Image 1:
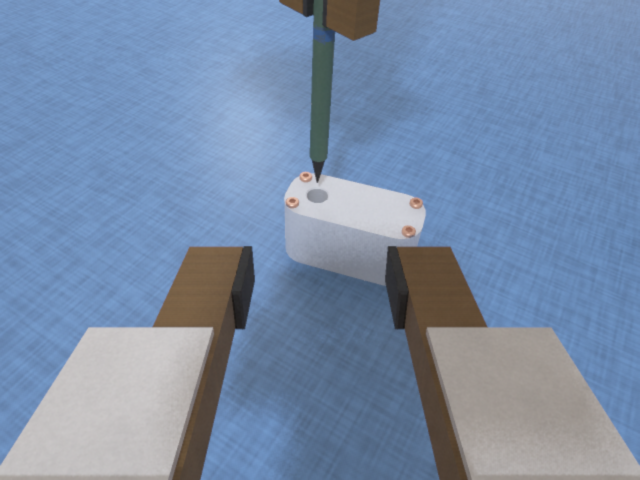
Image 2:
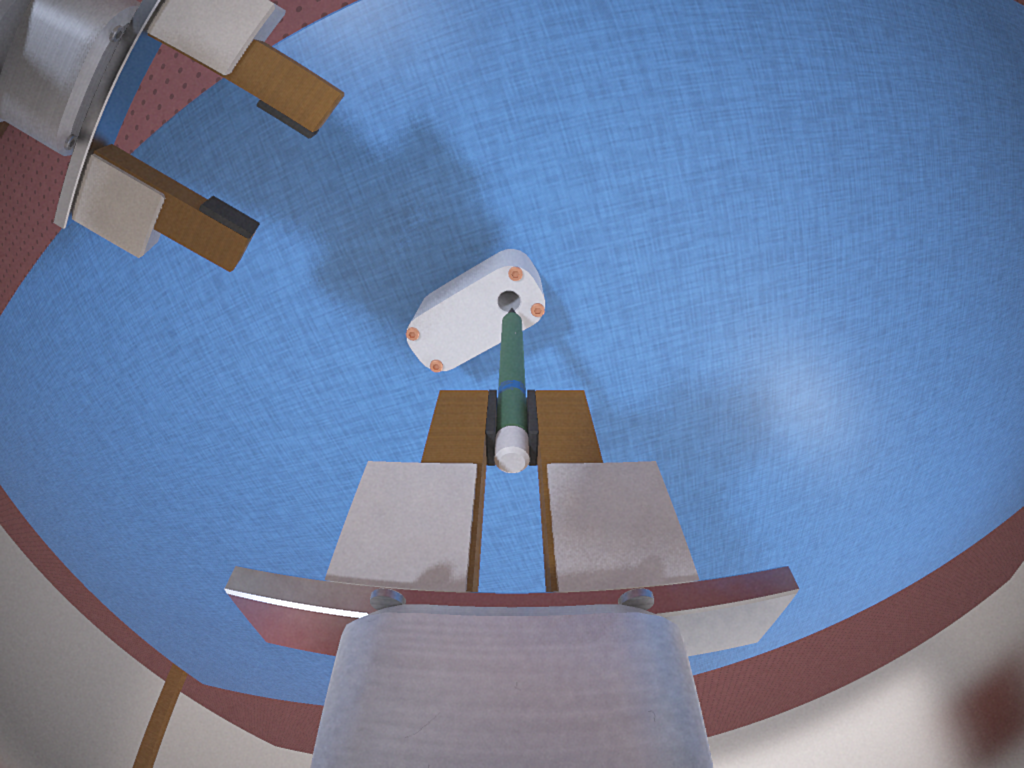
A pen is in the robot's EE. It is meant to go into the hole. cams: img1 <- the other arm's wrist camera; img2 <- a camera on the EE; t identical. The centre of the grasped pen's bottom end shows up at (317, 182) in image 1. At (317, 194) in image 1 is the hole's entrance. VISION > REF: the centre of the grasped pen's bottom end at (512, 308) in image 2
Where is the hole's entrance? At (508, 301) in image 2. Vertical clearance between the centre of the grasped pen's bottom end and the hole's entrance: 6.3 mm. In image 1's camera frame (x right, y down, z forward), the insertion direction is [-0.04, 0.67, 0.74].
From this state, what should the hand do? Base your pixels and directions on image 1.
Move the pen 1.6 mm to the near side. Then slide it straight in.
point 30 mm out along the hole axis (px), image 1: (319, 143)
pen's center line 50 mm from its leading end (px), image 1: (321, 84)
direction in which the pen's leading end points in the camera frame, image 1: [-0.04, 0.68, 0.74]
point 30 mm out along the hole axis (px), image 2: (508, 327)
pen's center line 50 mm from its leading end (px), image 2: (512, 361)
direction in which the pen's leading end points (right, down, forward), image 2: [0.00, -0.50, 0.86]
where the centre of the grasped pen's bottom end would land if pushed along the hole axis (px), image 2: (512, 303)
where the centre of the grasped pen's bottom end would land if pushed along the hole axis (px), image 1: (316, 192)
